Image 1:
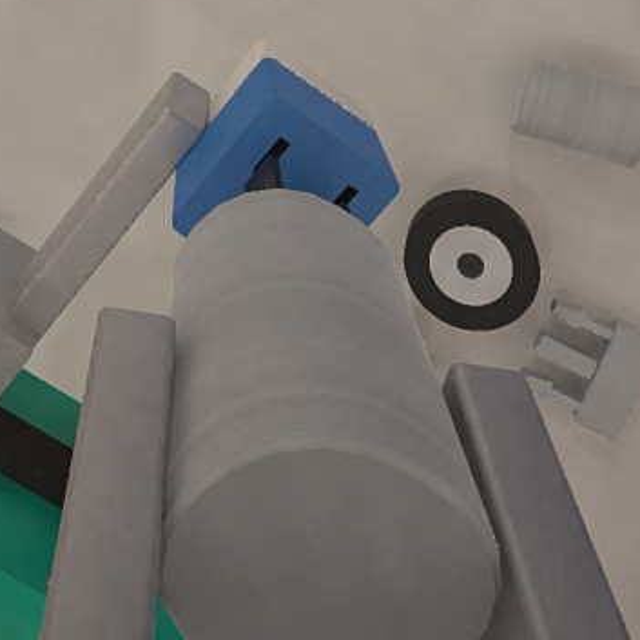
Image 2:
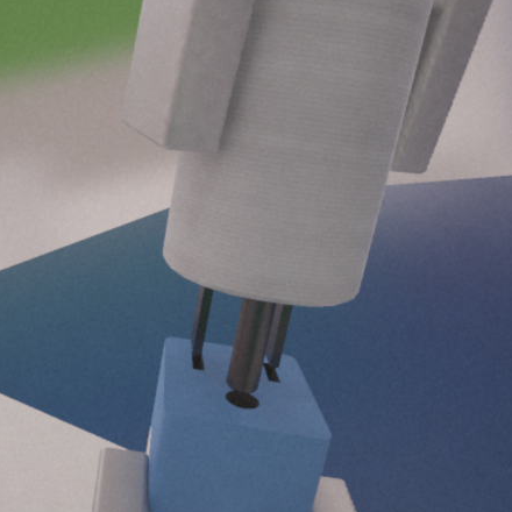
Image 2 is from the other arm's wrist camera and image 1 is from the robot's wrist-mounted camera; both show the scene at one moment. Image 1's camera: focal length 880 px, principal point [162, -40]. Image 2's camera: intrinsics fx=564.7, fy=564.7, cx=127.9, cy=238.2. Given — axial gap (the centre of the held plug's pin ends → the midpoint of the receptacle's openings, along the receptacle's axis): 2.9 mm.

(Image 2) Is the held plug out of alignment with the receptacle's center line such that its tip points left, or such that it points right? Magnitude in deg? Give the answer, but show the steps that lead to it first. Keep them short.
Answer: Tip at [236, 368]
50 mm back along its center line: [304, 41]
If it were straight, that would be at [304, 41]
The difference has a component of 0.0 px left
At about 7.52 px/mm, that's 0.0 / 7.52 = 0.0 mm
Its tail end leans asin(0.0 / 50) = 0° that way
Answer: 0°
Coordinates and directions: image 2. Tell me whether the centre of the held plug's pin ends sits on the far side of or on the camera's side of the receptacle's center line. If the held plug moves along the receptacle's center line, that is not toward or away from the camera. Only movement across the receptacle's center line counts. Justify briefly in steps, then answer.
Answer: Image 2: tip at [236, 368], receptacle at [237, 380]
Image 1: tip at [274, 219], receptacle at [284, 205]
Let g be the gap along the axis, d the offset away from image 2's camera, and s the offset to the right in image 2
s ≈ -0.6 mm
In image 2 it looks 1.8 mm out along the axis: 0.89 g + 0.45 d = 1.8
In image 1 it looks -1.8 mm across the axis (right is positive): 0.85 d + 0.53 s = -1.8
Solving: g = 2.9 mm, d = -1.7 mm
Answer: Camera's side
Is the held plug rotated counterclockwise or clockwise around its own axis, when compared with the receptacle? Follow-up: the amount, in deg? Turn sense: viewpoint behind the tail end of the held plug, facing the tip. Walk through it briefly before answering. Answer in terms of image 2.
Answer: Across its tip, its midline runs from [192, 361] to [280, 375]
Matched to the receptacle, that would run from [192, 361] to [280, 375]
So it's rolled about 0°
Answer: 0°
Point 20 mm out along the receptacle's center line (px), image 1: [298, 285]
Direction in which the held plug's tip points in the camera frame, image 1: [0.05, -0.24, 0.97]
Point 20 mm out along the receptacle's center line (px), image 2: [261, 265]
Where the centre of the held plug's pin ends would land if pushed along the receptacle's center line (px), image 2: [233, 384]
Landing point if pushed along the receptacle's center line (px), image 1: [273, 209]
